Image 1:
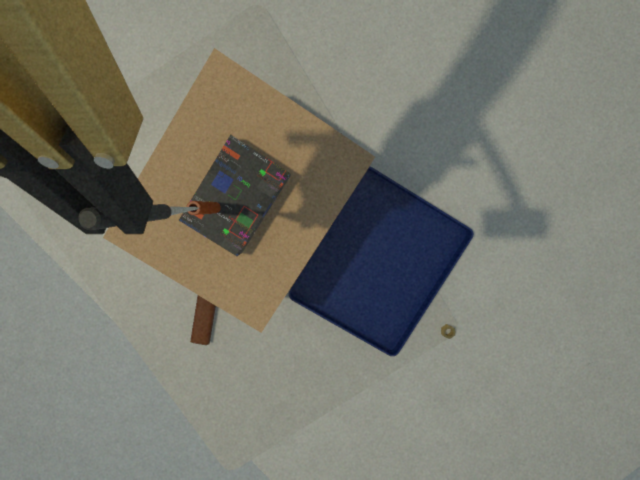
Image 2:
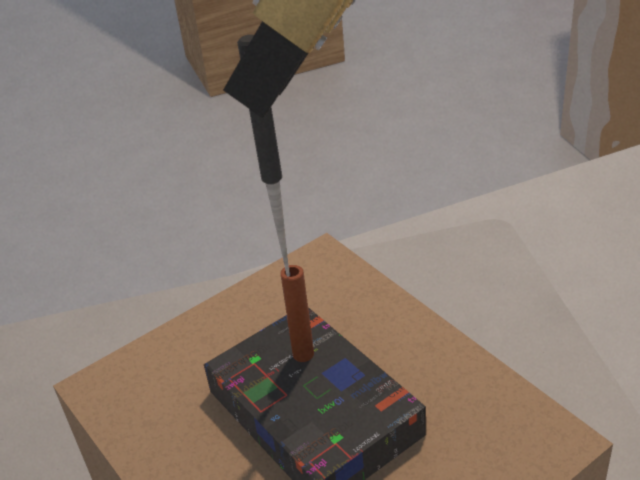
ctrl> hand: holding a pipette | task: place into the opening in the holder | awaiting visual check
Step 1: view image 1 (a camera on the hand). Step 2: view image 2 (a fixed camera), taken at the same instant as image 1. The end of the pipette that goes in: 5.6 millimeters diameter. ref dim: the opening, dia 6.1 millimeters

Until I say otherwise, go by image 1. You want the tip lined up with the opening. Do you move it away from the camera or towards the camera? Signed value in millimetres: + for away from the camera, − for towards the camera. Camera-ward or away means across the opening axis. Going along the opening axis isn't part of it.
3.7

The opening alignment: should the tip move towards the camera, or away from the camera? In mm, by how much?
Away, 3.7 mm

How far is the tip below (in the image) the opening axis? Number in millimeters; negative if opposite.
0.1

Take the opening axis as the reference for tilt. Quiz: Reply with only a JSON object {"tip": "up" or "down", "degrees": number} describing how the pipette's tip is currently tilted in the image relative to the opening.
{"tip": "up", "degrees": 2}

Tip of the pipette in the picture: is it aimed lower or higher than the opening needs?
higher

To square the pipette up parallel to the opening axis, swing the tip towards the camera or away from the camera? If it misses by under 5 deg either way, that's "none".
none

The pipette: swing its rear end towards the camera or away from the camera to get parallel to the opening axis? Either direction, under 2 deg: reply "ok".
ok

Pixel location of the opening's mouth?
(193, 207)

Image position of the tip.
(198, 208)

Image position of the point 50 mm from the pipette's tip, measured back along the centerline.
(162, 211)

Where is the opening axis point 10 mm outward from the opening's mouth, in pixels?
(187, 208)

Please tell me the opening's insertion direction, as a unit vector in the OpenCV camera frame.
[-0.03, -0.11, 0.99]

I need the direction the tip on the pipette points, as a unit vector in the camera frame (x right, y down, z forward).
[0.00, -0.14, 0.99]

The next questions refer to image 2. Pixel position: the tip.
(288, 275)

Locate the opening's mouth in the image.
(291, 271)

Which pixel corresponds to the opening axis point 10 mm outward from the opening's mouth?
(289, 253)

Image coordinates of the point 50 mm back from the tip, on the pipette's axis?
(271, 172)

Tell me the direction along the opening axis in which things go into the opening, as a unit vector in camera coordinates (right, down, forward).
[0.08, 0.77, 0.63]

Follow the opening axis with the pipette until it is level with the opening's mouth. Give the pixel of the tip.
(288, 277)

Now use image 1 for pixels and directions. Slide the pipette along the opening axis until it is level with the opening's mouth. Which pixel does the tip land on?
(198, 208)
